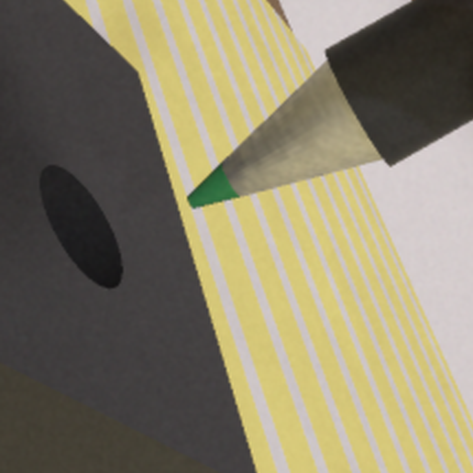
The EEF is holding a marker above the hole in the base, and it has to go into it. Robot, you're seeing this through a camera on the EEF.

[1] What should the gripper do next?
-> Shift the marker 0.0039 m toward the top of the picture. Then guide it straight in.
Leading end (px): (190, 202)
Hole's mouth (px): (82, 226)
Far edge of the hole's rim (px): (104, 214)
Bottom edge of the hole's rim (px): (117, 286)
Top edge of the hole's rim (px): (48, 165)
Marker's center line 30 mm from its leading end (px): (410, 78)
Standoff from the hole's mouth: 0.0124 m
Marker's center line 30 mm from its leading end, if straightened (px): (410, 77)
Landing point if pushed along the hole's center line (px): (98, 255)
